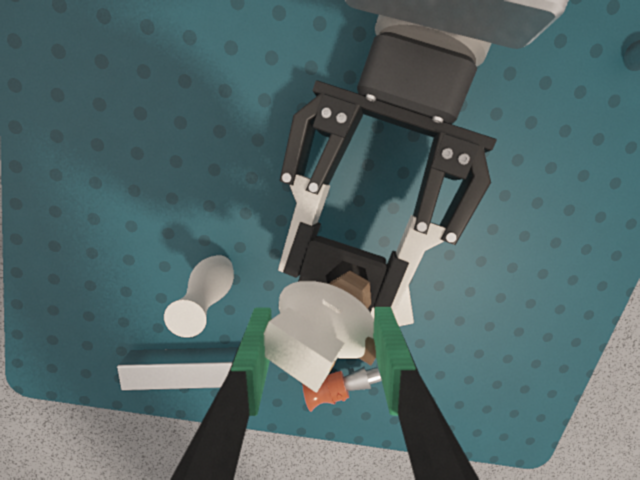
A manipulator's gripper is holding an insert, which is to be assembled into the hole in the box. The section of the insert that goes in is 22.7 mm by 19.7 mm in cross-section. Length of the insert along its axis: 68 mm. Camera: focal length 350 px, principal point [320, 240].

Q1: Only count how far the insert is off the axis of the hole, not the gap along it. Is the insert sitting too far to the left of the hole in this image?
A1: No
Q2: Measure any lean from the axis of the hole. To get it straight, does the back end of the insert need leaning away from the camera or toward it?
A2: Toward the camera
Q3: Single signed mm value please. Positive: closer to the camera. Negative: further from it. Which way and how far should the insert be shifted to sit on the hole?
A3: 2
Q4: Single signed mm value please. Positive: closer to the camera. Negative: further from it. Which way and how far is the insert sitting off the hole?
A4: -2
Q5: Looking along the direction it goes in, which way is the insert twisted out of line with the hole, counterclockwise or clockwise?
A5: It's twisted 8° clockwise out of line.
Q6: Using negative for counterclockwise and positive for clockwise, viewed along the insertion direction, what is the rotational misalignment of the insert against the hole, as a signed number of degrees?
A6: +8°
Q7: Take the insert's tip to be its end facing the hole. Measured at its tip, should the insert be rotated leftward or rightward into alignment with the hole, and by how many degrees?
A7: Leftward, 11°
